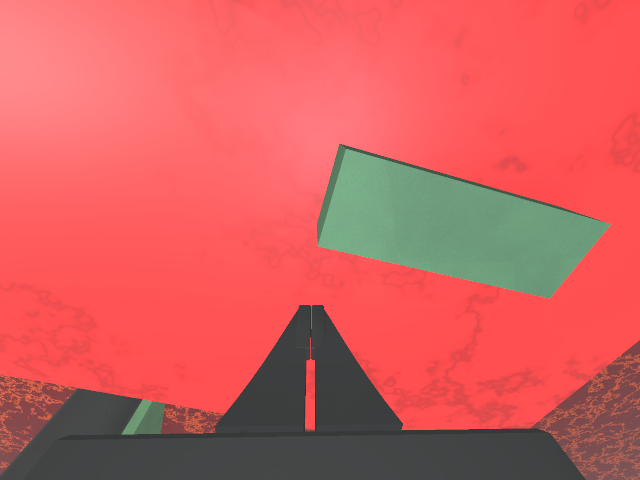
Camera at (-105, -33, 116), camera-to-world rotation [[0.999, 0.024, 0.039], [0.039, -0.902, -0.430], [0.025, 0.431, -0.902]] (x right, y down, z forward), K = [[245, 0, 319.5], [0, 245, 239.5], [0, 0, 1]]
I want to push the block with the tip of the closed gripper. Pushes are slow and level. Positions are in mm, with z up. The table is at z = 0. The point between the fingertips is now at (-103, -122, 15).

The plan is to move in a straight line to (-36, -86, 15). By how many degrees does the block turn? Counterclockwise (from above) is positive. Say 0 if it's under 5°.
14

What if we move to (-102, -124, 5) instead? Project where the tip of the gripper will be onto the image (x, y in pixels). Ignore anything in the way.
(313, 299)

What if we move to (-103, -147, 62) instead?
(308, 441)

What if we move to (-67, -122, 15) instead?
(379, 311)
